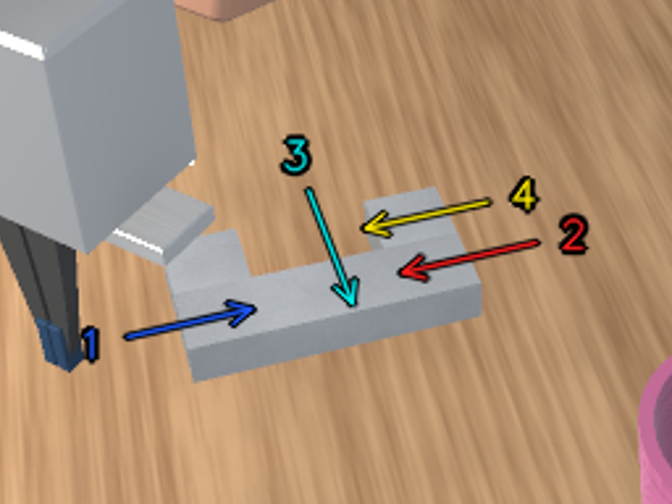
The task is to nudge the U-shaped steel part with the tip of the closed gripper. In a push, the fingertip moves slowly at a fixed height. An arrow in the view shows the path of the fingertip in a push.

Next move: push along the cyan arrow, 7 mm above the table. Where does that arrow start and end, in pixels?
From (308, 190) to (352, 303)

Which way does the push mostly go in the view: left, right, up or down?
down

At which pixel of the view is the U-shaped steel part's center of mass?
(322, 287)

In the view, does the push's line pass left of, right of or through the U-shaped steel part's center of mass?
Right of it

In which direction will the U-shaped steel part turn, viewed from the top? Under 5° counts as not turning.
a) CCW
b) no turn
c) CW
c
